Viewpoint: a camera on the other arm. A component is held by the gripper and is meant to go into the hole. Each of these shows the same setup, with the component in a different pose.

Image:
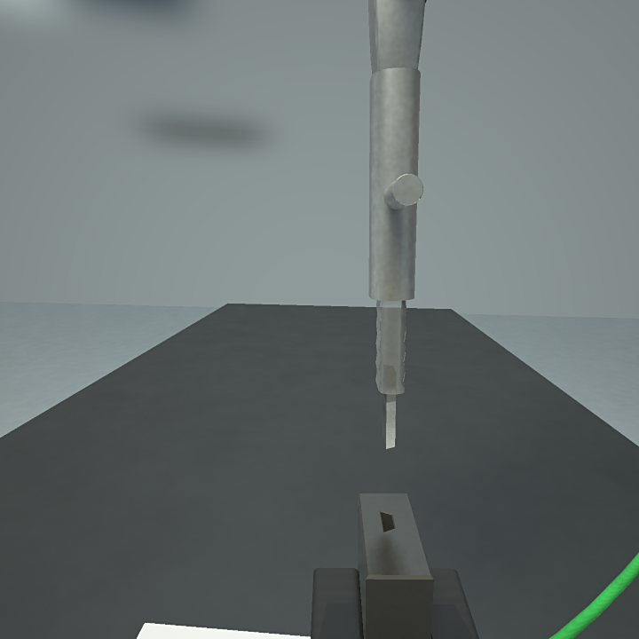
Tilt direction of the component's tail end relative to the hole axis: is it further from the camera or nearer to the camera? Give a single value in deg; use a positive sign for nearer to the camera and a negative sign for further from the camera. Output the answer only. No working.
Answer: 0.0
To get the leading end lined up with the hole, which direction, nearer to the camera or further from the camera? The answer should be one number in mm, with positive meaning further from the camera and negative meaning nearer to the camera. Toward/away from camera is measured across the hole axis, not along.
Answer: 0
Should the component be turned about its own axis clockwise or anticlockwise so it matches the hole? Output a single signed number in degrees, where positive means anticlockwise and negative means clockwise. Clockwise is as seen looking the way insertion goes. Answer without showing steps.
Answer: 0.0
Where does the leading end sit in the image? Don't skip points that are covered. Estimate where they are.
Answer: (388, 442)

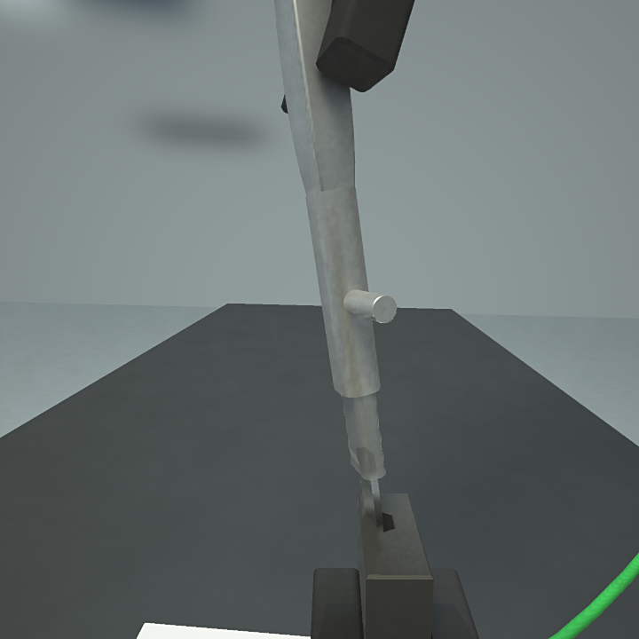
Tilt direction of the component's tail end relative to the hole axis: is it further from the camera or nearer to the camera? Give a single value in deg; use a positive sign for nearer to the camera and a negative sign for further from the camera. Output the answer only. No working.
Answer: +1.2
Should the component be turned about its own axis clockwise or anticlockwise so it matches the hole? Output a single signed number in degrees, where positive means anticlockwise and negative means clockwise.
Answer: -21.6
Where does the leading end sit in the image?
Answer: (375, 518)

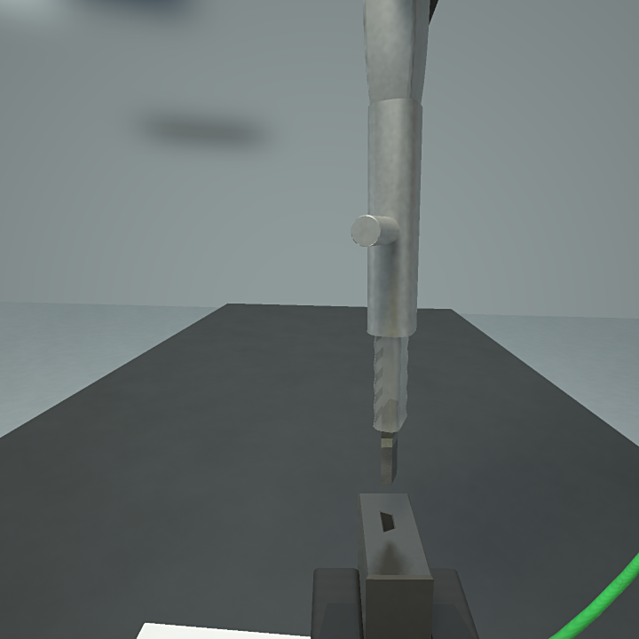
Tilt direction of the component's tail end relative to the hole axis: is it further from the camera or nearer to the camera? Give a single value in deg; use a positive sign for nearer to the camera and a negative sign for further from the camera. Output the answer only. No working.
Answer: 0.0
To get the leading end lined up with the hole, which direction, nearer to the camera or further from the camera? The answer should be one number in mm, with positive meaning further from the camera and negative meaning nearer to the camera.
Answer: +4
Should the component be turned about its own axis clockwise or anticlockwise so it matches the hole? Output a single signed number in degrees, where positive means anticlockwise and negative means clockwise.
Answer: +22.7
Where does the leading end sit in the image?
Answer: (389, 478)

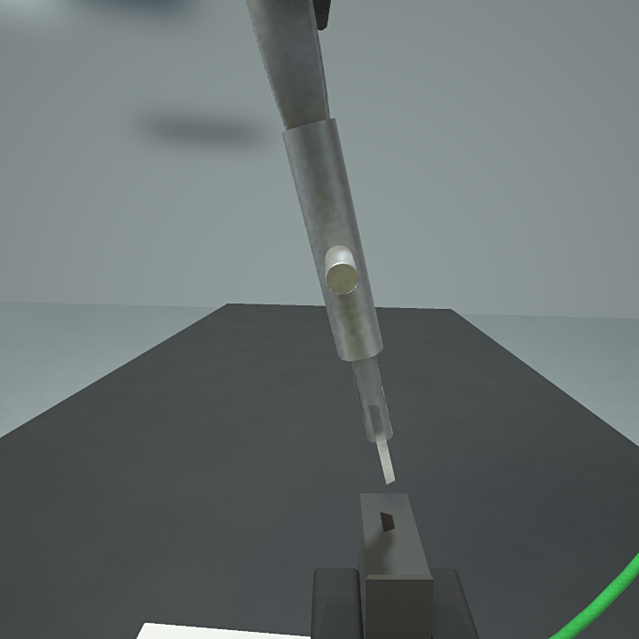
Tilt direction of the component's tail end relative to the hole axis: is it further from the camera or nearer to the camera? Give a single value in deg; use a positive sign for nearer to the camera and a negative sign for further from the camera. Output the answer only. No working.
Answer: +11.7
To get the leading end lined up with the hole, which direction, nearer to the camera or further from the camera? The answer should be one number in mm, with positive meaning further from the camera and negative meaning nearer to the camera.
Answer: 0
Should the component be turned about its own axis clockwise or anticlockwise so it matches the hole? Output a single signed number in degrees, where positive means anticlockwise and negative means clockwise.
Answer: 0.0
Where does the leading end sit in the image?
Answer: (389, 474)
